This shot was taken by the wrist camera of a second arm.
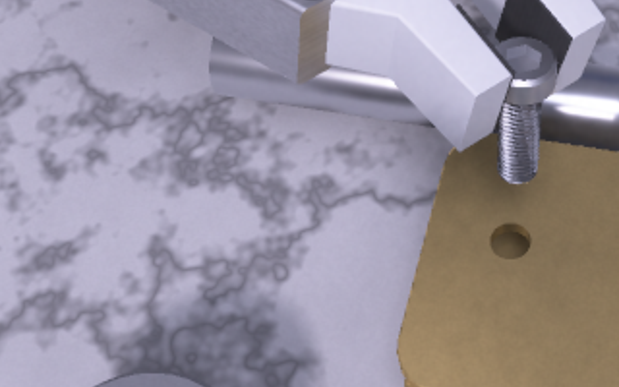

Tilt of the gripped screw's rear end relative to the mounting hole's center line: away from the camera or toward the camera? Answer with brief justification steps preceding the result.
If it were straight, the gripped screw would be seen about 31° from end-on
It's seen about 39° from end-on
Its rear end leans 39 - 31 = 8° away from the camera, so its tip points toward the camera
Answer: Away
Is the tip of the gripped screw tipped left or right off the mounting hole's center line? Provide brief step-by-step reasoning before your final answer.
Tip at (517, 169)
30 mm back along its center line: (522, 62)
If it were straight, that would be at (515, 80)
The difference has a component of 7.6 px right
At about 5.67 px/mm, that's 7.6 / 5.67 = 1.3 mm
Its rear end leans asin(1.3 / 30) = 2° that way, so its tip points left
Answer: Left
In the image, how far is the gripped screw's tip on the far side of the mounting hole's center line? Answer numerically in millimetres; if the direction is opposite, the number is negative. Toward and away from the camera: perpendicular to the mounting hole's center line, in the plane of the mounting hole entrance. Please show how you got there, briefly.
Tip at (517, 169), mounting hole at (510, 241)
Gap along the axis ≈ 25.1 mm
Pushed straight in, it lands at (518, 231)
Its miss has a component of 9.5 px away from the camera
Scale that way ≈ 4.2 px/mm
Offset = 9.5 / 4.2 = 2.3 mm
Answer: 2.3
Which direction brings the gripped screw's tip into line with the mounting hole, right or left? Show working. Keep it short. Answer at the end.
Tip at (517, 169), mounting hole at (510, 241)
Gap along the axis ≈ 25.1 mm
Pushed straight in, it lands at (518, 231)
Its miss has a component of 8.6 px right
Scale that way ≈ 4.74 px/mm
Offset = 8.6 / 4.74 = 1.8 mm
Answer: Left
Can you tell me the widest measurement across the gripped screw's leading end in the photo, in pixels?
39
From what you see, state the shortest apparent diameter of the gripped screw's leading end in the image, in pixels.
30
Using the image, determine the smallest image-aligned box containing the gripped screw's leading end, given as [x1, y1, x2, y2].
[497, 154, 537, 184]
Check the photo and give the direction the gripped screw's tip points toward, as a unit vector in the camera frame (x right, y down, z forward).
[-0.05, 0.67, 0.74]
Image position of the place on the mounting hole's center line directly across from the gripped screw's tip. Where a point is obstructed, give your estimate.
(508, 179)
